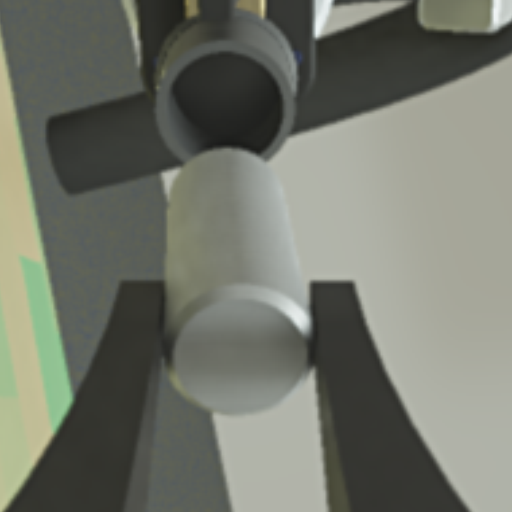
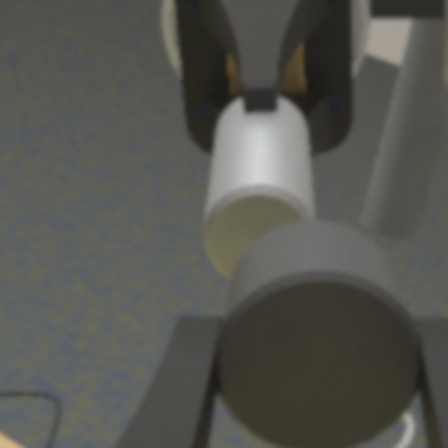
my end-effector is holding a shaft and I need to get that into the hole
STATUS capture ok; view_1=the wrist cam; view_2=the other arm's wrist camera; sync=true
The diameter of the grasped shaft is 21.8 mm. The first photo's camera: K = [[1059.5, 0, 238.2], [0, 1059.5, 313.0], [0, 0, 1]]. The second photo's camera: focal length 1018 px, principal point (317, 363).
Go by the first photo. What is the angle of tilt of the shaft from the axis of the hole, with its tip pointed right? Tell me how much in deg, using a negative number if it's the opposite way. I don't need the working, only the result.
-2.6
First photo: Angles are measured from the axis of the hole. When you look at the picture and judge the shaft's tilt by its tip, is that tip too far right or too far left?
The tip is too far left.
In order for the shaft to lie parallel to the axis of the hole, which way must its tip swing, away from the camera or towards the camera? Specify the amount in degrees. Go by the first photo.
0.2 deg towards
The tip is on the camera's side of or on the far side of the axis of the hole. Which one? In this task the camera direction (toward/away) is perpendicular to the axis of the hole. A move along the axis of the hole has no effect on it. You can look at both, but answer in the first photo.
Far side
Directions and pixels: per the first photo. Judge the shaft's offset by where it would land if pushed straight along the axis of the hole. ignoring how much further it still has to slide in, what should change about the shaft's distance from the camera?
make it closer
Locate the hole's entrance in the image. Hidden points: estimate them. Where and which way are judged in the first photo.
(225, 110)
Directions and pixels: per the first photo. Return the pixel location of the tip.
(225, 200)
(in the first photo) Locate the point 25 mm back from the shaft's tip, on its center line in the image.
(231, 258)
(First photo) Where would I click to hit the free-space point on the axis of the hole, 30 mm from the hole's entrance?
(223, 162)
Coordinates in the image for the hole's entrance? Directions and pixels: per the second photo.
(313, 299)
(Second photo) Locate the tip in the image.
(259, 240)
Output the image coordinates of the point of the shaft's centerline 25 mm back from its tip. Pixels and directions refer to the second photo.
(261, 189)
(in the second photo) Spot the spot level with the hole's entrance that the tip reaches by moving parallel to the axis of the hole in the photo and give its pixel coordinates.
(258, 300)
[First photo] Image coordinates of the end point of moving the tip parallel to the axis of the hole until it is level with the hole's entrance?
(227, 153)
